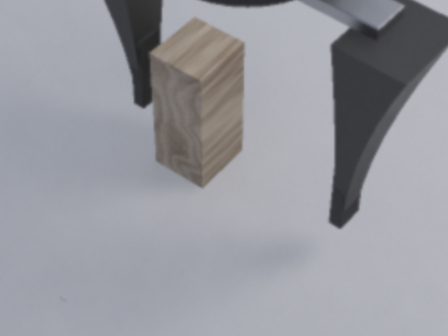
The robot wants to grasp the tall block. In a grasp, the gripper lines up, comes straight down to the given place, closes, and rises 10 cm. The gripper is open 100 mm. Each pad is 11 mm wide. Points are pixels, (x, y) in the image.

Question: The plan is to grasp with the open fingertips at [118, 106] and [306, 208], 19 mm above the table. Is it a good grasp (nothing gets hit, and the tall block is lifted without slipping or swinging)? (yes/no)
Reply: yes
